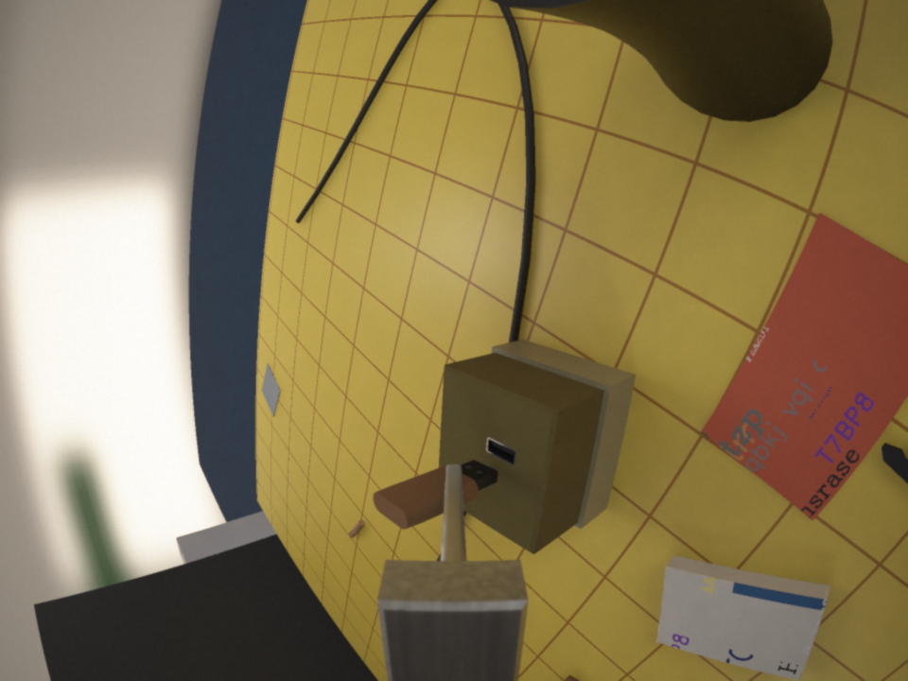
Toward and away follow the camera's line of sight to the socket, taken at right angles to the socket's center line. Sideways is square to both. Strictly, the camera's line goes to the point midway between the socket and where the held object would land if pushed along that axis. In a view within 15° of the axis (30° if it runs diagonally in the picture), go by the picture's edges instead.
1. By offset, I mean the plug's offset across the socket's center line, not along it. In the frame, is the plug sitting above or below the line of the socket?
Below
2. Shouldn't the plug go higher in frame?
Yes
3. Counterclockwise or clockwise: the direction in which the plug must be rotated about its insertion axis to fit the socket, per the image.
clockwise
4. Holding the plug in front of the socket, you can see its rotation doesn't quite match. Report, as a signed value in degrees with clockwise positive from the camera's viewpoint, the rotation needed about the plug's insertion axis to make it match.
+5 degrees
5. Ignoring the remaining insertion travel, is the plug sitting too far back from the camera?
Yes.
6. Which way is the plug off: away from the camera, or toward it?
away
